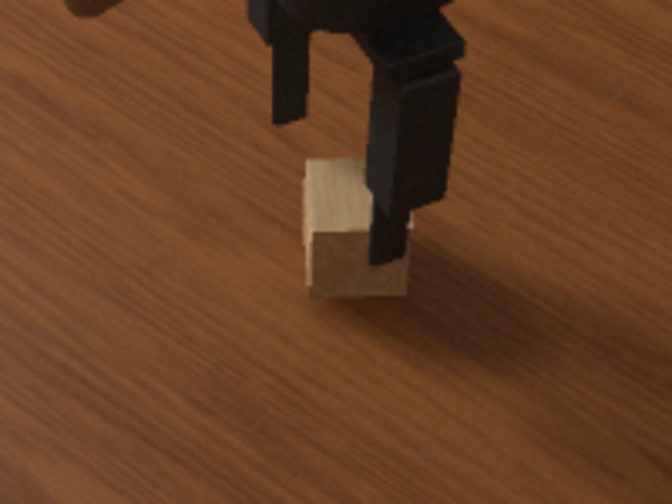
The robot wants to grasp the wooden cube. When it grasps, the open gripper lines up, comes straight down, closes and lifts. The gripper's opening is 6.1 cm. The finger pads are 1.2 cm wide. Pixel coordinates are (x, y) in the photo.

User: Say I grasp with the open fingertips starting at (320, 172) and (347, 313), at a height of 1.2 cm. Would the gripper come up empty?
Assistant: No.
